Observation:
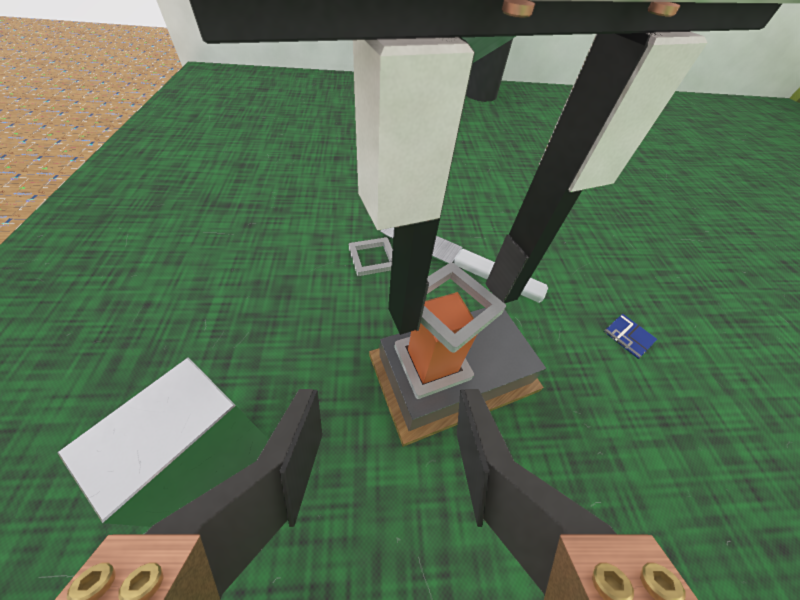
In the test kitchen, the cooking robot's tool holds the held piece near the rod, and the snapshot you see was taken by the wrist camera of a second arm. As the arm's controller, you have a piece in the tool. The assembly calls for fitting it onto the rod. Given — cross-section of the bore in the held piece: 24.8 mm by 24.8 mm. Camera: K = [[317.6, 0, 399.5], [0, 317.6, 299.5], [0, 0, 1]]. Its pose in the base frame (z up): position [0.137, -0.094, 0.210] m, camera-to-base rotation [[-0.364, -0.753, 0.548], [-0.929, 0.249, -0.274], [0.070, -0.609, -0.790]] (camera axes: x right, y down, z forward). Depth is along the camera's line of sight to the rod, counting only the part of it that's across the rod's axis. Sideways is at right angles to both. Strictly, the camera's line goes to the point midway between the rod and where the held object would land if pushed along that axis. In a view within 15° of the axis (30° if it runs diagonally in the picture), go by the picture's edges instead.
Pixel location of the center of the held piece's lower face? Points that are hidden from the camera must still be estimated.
(451, 307)
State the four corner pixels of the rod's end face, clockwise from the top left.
(422, 303), (456, 293), (475, 323), (439, 334)
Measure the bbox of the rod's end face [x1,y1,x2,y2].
[422, 293, 475, 334]
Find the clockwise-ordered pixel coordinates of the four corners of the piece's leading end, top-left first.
(398, 301), (449, 268), (503, 312), (452, 354)
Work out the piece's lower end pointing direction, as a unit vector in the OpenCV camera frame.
[-0.07, 0.61, 0.79]
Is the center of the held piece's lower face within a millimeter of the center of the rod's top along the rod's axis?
yes
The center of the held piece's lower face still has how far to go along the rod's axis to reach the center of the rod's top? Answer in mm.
0 mm
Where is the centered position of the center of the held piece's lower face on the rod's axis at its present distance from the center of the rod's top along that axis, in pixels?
(448, 312)
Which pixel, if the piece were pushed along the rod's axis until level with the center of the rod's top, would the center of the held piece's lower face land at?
(451, 307)
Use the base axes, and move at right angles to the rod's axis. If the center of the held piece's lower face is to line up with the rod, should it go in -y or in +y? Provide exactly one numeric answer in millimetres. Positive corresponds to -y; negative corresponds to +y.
-3
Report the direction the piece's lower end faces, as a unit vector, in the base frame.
[0.00, 0.00, -1.00]
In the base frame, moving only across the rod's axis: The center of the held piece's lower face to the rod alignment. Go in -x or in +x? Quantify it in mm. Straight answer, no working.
-x, 3 mm
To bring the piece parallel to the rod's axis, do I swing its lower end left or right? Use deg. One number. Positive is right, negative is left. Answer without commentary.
0
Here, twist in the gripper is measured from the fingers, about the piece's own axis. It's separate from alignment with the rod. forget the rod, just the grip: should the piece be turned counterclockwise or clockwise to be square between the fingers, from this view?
clockwise
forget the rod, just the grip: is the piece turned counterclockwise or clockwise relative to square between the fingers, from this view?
counterclockwise
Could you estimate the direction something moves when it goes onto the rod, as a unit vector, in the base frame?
[0.00, 0.00, -1.00]
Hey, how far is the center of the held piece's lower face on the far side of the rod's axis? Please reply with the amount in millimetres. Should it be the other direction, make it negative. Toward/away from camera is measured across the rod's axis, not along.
4
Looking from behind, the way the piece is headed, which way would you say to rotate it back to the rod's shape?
Clockwise.
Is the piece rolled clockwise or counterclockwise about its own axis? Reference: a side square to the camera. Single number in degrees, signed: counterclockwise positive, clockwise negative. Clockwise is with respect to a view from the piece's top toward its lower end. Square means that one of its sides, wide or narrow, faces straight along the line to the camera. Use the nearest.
-29
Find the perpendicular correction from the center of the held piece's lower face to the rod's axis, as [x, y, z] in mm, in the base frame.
[-2.5, 2.6, 0.0]
